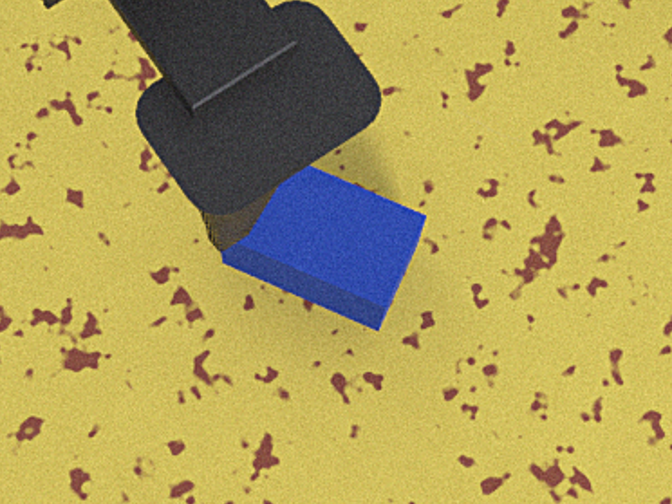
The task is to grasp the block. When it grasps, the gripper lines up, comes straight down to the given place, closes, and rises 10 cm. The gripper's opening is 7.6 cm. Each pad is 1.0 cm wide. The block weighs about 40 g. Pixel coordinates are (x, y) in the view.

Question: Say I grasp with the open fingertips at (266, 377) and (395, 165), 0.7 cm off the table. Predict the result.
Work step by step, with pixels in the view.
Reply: Way in: clear.
The fingers overlap it by 2.2 cm from their tips.
Width at the pads: 3.0 cm
Once gripped, the pads press on it head-on.
Weight: about 40 g
Center of mass: (321, 240), 0.6 cm horizontally from the middle of where it's gripped
The pads can hold that.
Answer: It's held firmly, and lifts cleanly.
